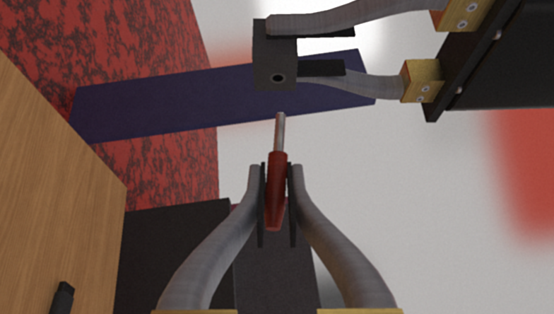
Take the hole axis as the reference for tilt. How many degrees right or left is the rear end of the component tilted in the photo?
4° left.
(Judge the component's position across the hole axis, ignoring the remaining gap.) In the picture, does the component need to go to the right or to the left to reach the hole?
It needs to go to the left.
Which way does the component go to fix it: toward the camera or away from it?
Away from the camera, 3.0 mm.
